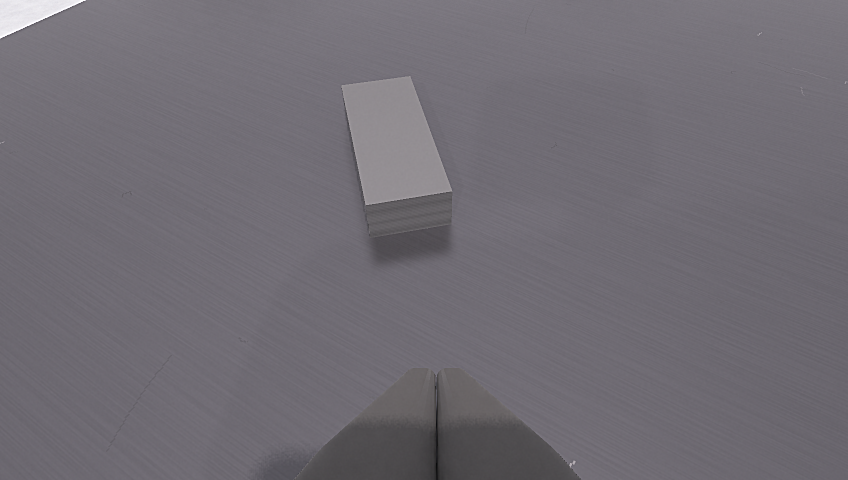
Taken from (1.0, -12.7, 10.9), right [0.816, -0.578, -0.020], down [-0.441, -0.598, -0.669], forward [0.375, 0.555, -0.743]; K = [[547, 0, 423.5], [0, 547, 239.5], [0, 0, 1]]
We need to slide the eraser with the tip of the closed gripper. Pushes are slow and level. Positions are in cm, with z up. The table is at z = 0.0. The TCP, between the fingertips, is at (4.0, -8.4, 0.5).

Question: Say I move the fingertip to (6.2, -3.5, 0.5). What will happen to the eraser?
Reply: It slides along with almost no turn.

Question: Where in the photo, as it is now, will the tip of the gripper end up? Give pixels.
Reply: (392, 210)

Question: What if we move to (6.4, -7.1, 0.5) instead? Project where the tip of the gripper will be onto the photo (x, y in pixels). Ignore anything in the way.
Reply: (484, 294)
